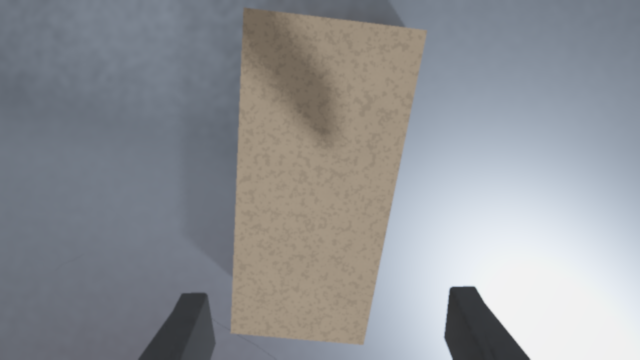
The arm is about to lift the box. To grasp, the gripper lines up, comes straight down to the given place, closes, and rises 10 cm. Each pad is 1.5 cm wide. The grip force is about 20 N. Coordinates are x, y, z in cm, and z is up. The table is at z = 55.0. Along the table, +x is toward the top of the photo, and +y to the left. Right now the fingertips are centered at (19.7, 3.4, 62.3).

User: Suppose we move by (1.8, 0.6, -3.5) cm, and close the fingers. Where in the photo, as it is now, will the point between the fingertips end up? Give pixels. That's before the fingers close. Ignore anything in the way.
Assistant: (309, 202)

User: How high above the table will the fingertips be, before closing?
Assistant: 3.7 cm

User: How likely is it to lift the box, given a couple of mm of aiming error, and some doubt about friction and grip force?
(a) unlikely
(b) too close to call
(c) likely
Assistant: a

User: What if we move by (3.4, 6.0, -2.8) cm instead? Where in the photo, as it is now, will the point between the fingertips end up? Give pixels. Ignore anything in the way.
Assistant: (131, 165)

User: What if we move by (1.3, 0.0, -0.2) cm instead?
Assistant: (328, 271)
